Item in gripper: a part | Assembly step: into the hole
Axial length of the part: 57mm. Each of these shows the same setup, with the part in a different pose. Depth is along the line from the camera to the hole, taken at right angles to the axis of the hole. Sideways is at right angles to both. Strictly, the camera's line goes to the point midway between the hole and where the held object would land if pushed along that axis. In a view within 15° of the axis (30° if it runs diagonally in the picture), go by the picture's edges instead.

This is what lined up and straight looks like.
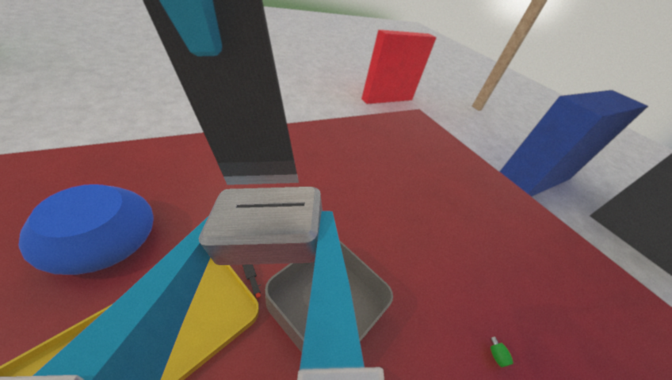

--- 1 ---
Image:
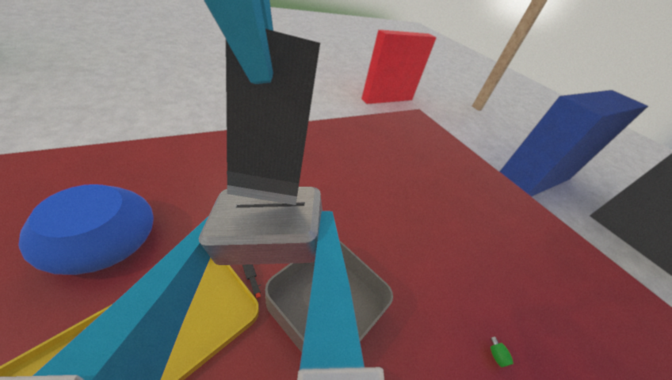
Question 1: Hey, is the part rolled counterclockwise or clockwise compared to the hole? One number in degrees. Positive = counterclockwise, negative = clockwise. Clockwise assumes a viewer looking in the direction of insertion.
0

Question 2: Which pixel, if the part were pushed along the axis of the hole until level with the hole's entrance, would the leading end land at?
(264, 205)

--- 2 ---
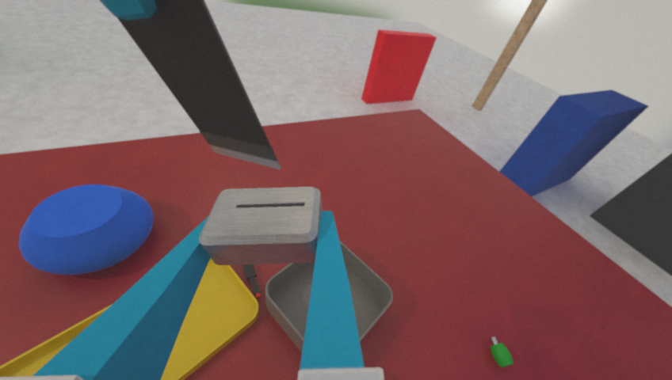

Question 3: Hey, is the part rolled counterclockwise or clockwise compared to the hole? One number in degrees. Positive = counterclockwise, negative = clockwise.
-22

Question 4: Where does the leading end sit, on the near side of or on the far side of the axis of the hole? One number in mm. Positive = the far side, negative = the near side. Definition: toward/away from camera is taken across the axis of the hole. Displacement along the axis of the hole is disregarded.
0.0

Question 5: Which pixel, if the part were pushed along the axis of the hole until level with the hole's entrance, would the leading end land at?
(263, 207)
